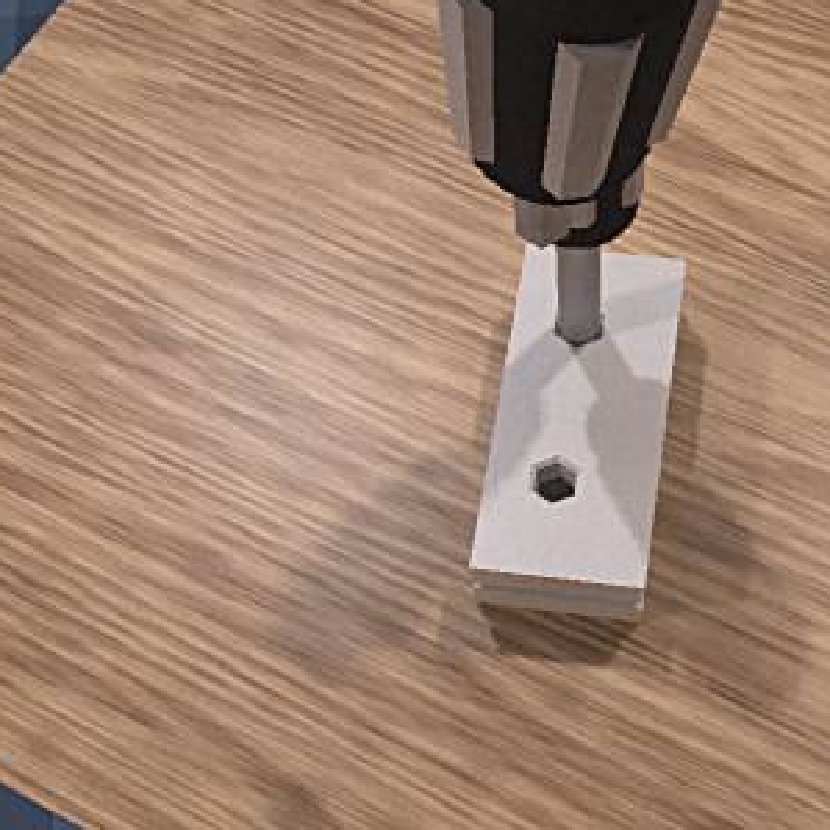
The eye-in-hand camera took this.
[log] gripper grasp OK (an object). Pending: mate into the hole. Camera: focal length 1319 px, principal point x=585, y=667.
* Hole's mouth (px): x=555, y=480
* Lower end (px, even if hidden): x=541, y=219
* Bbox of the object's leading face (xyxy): [518, 194, 564, 244]
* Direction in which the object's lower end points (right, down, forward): [-0.07, -0.08, 0.99]
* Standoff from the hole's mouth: 75.8 mm
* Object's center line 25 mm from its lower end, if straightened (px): x=534, y=80
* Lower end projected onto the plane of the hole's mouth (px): x=554, y=481
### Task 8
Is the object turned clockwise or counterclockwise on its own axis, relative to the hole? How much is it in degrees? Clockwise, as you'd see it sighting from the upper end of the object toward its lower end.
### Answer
8° counterclockwise
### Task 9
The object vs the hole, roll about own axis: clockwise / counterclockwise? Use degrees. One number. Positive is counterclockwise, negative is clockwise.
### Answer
8
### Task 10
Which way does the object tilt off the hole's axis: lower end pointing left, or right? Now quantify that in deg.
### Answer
3° left
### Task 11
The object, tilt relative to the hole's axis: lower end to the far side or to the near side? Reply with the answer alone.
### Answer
Far side
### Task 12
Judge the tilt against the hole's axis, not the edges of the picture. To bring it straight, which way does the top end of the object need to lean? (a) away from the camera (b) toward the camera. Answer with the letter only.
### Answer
a
